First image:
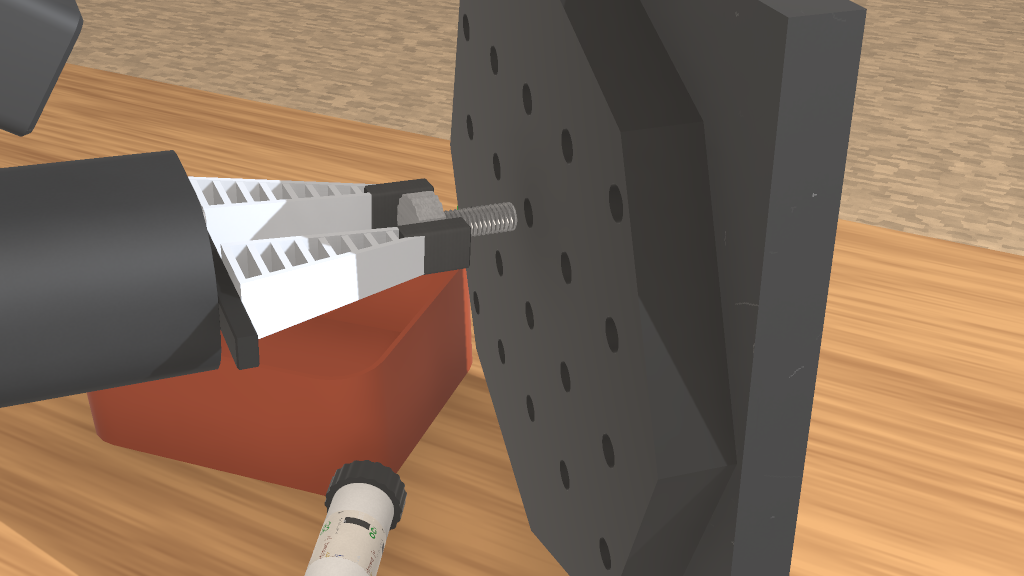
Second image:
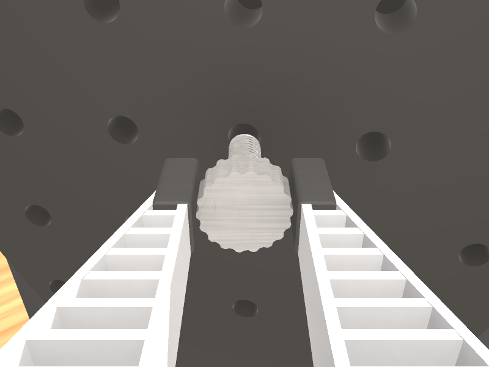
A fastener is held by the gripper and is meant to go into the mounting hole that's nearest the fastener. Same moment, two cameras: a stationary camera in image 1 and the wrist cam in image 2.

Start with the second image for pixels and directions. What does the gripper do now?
Swing the fastener's rear end 7 degrees left and 6 degrees away from the camera, pivoting on its tip. Move the fastener 1 mm left. Then guide it straight in.
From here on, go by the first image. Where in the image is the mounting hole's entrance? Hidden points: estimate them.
[528, 212]
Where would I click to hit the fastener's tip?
[511, 216]
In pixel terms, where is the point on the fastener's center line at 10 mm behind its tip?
[484, 220]
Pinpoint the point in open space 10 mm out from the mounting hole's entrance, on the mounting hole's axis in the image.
[499, 216]
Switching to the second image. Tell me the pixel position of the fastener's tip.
[244, 147]
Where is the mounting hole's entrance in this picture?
[244, 138]
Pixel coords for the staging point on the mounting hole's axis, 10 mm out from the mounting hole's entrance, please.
[239, 154]
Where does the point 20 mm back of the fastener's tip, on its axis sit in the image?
[244, 180]
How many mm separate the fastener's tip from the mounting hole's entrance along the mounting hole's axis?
6 mm
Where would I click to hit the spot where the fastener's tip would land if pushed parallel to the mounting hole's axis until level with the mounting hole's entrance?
[247, 137]
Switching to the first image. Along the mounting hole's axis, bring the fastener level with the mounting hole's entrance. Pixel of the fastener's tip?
[529, 213]
